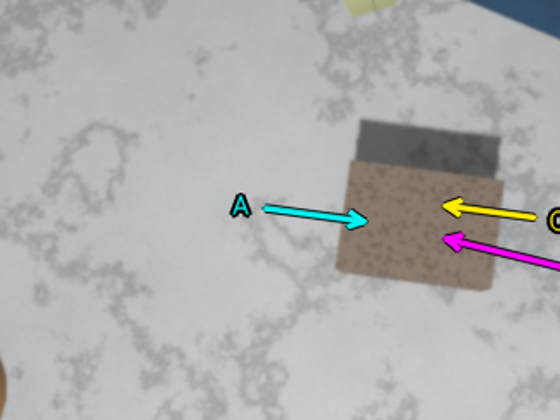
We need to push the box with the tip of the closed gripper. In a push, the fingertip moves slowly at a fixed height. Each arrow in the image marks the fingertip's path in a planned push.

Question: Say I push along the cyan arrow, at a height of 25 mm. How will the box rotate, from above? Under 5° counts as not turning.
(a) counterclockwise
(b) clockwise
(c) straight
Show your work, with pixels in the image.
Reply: The push goes from (266, 208) to (363, 221).
In the image, it goes mostly right.
The center of mass is at (419, 229).
The push's line passes through the center of mass.
Pushing right, through the center of mass, slides it with almost no turn.
Answer: c
